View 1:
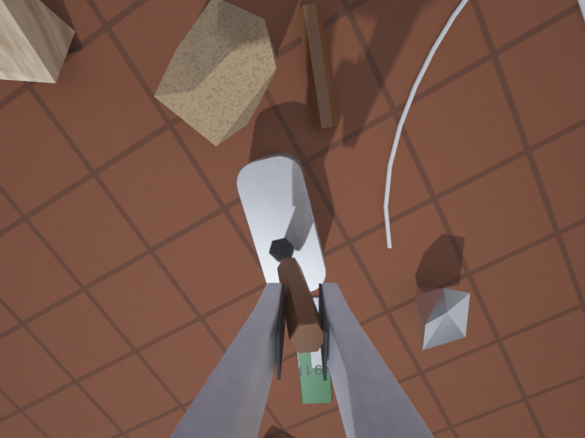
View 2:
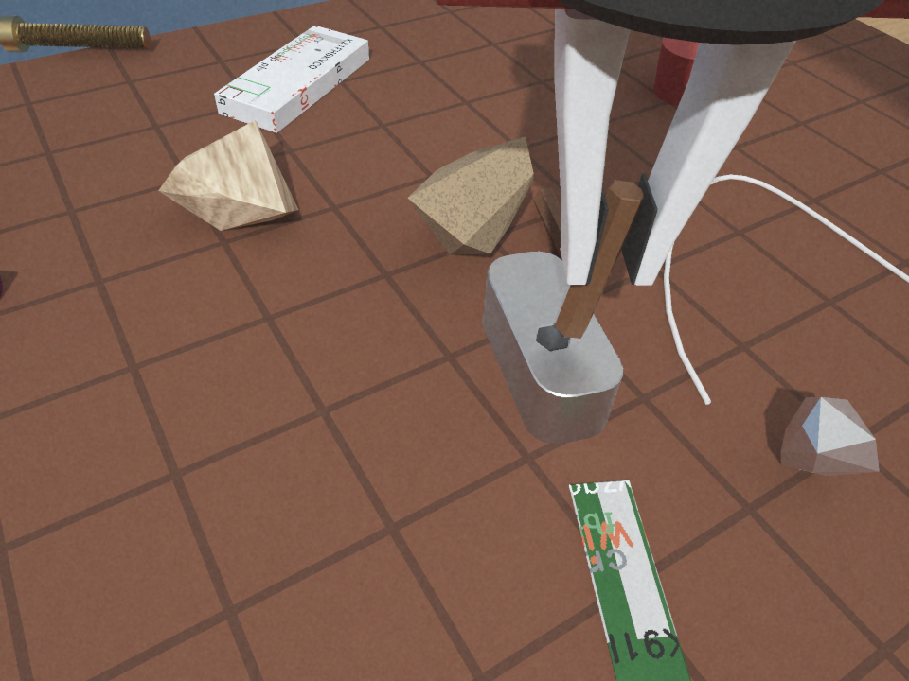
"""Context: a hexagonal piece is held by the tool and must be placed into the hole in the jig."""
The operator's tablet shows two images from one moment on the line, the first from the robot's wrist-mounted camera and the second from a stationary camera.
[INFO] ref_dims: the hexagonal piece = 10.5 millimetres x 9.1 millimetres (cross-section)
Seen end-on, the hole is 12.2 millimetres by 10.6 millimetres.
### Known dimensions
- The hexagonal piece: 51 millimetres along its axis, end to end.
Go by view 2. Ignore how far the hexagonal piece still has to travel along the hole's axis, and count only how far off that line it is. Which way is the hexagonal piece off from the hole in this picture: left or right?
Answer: right
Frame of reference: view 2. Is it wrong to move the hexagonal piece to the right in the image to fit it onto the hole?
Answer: Yes
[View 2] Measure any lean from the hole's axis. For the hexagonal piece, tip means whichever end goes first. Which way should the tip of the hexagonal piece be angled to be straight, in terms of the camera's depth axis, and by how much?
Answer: Away from the camera, 5°
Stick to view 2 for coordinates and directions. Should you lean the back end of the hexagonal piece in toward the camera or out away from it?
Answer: toward
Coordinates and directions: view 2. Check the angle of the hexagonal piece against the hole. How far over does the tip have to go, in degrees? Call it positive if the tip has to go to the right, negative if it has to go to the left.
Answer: +7°
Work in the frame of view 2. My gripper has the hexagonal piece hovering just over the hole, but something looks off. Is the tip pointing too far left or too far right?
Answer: Too far left.
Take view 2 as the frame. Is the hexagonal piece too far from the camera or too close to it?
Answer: Too close to the camera, by 3 mm.
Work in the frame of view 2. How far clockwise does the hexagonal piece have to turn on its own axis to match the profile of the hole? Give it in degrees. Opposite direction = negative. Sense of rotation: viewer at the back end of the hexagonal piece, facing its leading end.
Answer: -14
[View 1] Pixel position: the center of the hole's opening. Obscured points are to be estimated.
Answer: (281, 250)
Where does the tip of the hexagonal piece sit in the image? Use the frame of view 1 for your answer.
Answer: (288, 267)
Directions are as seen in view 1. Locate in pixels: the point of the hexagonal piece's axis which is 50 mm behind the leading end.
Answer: (307, 335)
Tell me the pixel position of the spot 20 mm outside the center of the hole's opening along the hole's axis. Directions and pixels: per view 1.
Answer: (278, 268)
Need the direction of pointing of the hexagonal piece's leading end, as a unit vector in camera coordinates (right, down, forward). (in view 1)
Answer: [-0.12, -0.21, 0.97]
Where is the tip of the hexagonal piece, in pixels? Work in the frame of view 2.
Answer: (570, 328)
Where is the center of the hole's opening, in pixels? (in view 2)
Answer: (553, 337)
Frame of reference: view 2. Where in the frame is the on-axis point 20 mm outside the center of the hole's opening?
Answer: (562, 293)
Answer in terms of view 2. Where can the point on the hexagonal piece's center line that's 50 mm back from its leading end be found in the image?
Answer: (625, 194)
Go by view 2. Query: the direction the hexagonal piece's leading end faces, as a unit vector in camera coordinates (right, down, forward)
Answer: [-0.19, 0.70, 0.69]
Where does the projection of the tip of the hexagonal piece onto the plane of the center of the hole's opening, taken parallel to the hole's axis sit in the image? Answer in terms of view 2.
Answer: (565, 347)
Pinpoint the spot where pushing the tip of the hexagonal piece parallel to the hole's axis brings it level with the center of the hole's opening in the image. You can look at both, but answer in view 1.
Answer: (289, 259)
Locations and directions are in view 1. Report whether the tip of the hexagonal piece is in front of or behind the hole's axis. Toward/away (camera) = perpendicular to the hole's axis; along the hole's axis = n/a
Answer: Behind
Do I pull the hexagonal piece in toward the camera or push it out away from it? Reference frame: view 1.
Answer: Pull it in toward the camera, 4 mm.
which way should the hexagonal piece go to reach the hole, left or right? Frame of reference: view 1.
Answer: left
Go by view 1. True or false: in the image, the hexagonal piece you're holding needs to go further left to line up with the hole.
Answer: True
